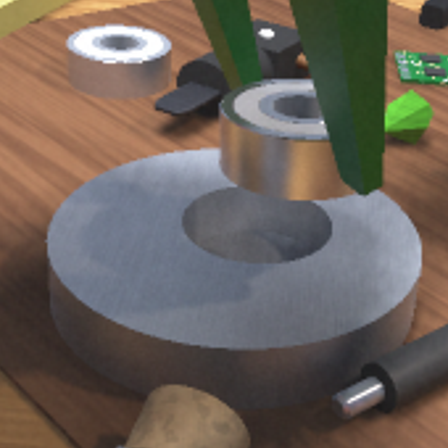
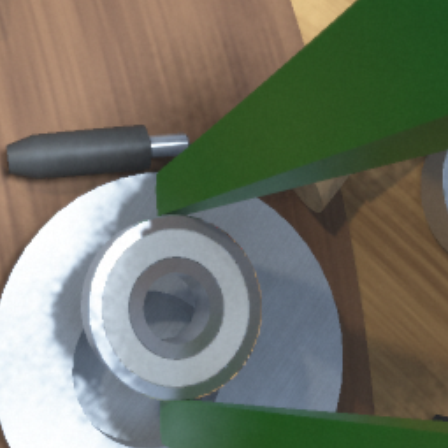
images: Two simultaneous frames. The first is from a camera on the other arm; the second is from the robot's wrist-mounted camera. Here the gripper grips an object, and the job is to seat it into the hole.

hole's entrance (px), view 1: [257, 222]
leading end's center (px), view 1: [300, 163]
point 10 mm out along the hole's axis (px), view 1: [260, 185]
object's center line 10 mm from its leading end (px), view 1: [302, 121]
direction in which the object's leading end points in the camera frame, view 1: [-0.07, 0.90, 0.44]
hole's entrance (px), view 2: [148, 370]
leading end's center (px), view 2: [163, 305]
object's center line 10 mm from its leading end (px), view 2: [173, 307]
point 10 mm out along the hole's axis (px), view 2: [155, 372]
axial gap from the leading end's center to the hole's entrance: 22.5 mm
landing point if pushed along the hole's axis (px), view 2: [145, 307]
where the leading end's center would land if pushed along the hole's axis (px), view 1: [292, 250]
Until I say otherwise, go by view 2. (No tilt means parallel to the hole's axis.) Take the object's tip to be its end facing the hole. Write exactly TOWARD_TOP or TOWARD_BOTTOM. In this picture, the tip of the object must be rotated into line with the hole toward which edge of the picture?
TOWARD_BOTTOM
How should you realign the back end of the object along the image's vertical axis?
Tilt it up
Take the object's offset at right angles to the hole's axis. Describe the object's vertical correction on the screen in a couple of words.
Move it down
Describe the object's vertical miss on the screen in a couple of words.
Too far up
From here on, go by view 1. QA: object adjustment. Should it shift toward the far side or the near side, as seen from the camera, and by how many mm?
Far side, 11.3 mm
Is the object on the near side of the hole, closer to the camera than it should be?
Yes
